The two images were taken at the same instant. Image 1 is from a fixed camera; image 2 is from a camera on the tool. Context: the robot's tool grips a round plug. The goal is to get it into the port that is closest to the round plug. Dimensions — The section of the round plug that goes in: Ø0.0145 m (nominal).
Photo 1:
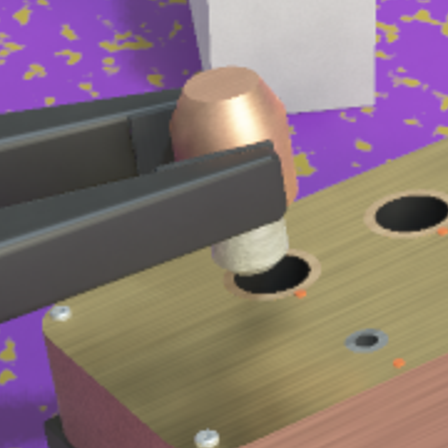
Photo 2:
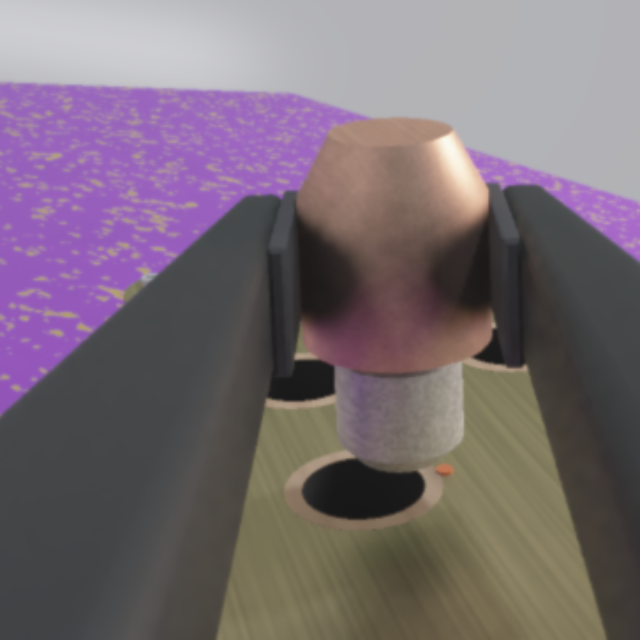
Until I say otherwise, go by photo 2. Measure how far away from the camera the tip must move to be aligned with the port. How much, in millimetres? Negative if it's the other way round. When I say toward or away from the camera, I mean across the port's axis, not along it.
4
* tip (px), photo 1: [251, 260]
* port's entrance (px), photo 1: [272, 274]
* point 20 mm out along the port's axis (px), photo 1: [257, 182]
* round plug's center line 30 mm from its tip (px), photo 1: [227, 119]
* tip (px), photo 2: [401, 449]
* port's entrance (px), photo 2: [363, 487]
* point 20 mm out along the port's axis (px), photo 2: [356, 325]
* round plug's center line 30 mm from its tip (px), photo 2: [392, 195]
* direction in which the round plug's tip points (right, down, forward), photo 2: [0.03, 0.99, 0.12]
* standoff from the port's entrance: 7 mm
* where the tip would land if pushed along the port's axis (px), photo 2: [403, 504]
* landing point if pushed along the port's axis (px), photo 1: [256, 290]

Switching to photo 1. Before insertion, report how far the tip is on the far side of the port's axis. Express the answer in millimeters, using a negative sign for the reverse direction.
-5

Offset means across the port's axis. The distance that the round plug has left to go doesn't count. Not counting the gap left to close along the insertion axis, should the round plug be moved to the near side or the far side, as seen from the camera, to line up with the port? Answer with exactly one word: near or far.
far
